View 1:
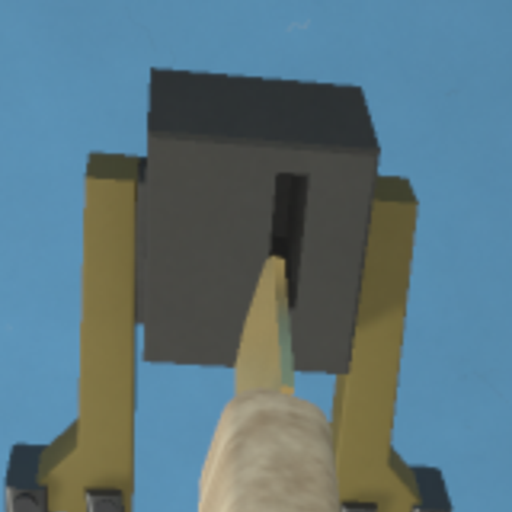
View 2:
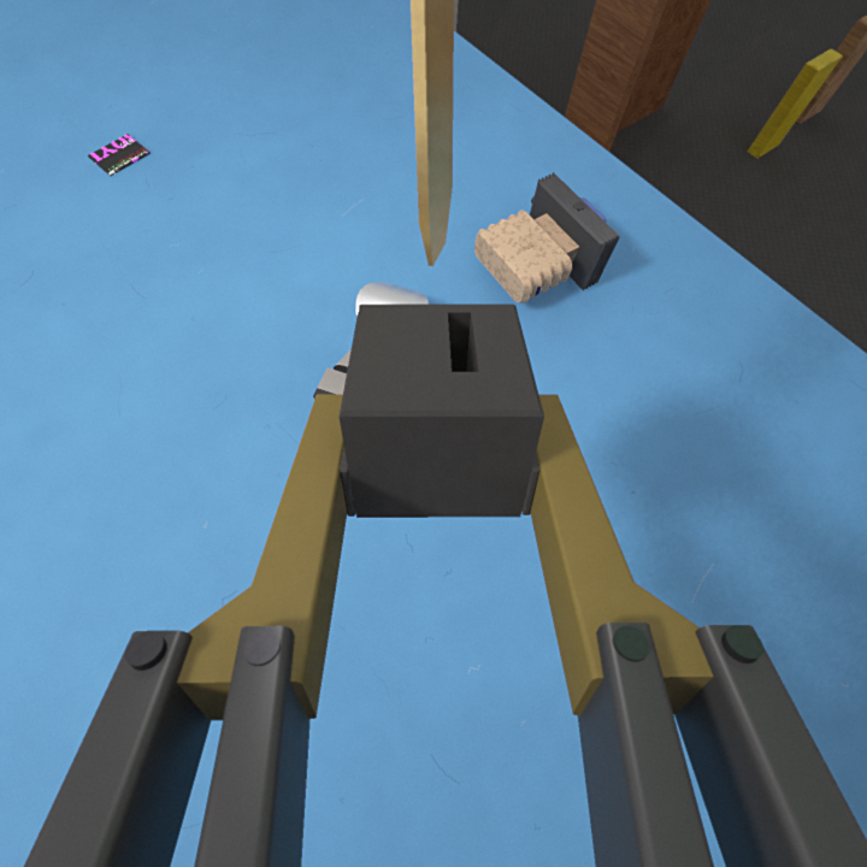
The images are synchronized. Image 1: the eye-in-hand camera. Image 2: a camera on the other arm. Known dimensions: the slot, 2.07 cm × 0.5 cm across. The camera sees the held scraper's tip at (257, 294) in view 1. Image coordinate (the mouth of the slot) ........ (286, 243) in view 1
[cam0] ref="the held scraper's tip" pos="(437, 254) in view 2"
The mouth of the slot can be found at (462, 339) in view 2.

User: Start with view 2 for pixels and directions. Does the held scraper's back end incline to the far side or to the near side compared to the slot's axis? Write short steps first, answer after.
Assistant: Leading end at (437, 254)
30 mm back along its center line: (434, 25)
If it were straight, that would be at (441, 26)
The difference has a component of 1.1 px to the far side
At about 0.92 px/mm, that's 1.1 / 0.92 = 1.2 mm
Its back end leans asin(1.2 / 30) = 2° that way, so its leading end points to the near side
=> far side
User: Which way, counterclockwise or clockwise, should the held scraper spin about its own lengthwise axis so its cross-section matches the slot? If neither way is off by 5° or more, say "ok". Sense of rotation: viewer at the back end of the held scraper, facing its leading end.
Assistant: counterclockwise
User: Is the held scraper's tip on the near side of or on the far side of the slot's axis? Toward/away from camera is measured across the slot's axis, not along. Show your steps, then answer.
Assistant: View 2: leading end at (437, 254), slot at (462, 339)
View 1: leading end at (257, 294), slot at (286, 243)
Let g be the gap along the axis, d the offset away from view 2's camera, and s the offset to the right in view 2
s ≈ -5.2 mm
In view 2 it looks 14.2 mm out along the axis: 0.83 g + 0.56 d + 0.02 s = 14.2
In view 1 it looks 6.2 mm out along the axis: 0.38 g - 0.88 d + 0.27 s = 6.2
Solving: g = 17.9 mm, d = -0.9 mm
=> near side
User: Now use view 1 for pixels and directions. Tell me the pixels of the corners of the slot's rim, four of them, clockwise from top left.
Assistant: (276, 172), (309, 174), (295, 308), (264, 306)
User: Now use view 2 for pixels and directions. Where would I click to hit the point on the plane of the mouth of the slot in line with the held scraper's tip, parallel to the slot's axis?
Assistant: (435, 341)
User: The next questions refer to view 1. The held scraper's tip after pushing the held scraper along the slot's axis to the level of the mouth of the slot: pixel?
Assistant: (252, 244)
